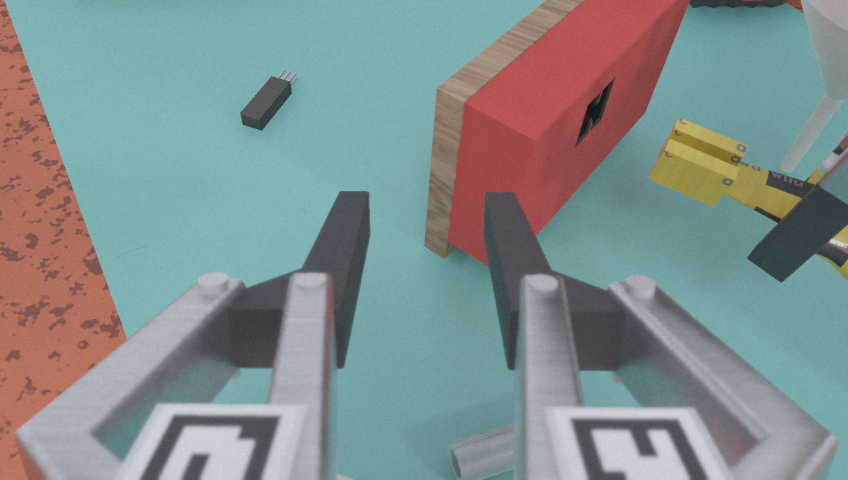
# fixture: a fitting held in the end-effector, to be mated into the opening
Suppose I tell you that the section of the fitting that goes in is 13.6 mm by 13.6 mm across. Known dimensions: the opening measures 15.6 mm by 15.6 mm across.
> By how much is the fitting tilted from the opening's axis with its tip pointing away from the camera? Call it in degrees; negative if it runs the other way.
-11
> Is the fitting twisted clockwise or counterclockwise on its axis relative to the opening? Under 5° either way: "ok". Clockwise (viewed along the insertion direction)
counterclockwise
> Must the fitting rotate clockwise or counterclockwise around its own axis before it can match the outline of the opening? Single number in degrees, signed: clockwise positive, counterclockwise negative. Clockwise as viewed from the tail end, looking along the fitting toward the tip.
7
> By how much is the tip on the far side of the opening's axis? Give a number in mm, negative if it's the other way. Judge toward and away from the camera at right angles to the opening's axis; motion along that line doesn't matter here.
0.4
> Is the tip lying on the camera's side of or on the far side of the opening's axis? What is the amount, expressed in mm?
0.4 mm to the far side
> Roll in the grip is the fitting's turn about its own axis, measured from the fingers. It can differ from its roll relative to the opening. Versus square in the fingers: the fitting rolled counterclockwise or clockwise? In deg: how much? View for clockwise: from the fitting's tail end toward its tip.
7° counterclockwise
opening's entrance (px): x=594, y=112
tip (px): x=663, y=148
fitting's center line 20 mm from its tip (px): x=730, y=176
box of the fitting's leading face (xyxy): [648, 119, 678, 176]
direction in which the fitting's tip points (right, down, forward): [-0.88, -0.43, 0.19]
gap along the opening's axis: 22.8 mm
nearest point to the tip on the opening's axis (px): x=663, y=147
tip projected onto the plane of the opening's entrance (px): x=594, y=114
